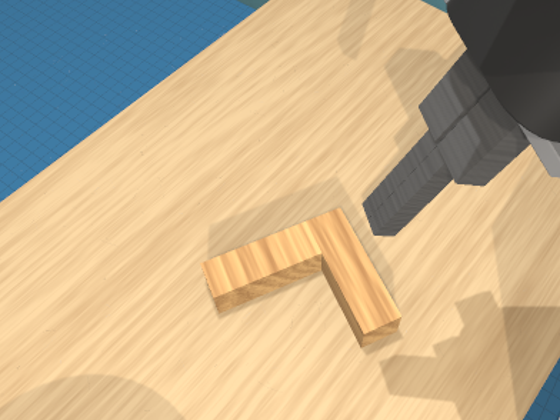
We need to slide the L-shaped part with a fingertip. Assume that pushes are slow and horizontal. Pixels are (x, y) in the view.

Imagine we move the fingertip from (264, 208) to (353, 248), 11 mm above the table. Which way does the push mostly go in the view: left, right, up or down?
right

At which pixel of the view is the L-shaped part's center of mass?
(309, 271)

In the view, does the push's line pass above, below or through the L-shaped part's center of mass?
Above it

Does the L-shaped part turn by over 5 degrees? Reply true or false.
true
